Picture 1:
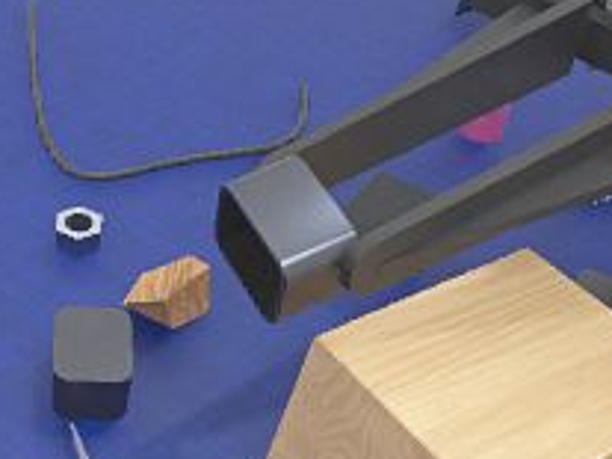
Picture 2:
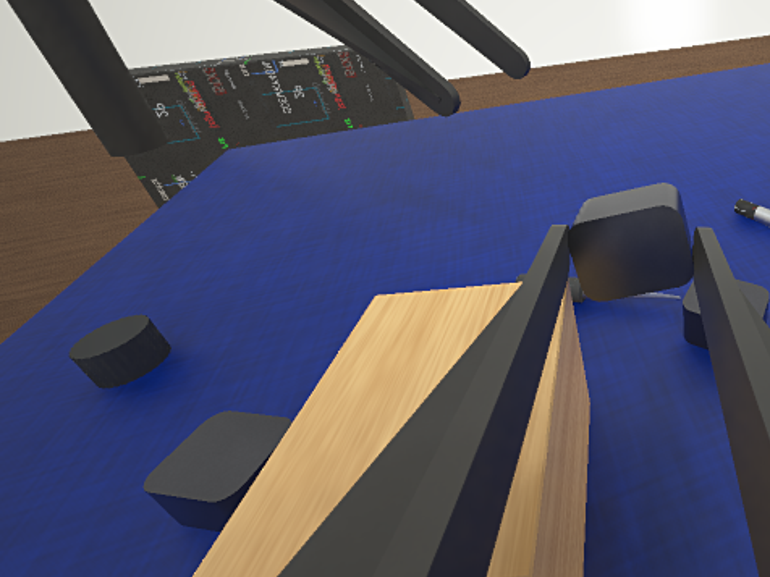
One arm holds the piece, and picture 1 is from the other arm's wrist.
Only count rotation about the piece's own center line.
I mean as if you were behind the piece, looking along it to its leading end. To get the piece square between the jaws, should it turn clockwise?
Yes

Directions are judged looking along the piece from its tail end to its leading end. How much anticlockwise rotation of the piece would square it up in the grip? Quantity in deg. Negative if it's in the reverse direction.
-15.6

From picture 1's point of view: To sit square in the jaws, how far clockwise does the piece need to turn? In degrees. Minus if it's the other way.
-15.6

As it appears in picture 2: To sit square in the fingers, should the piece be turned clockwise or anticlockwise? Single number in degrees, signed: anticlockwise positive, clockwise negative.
-15.6
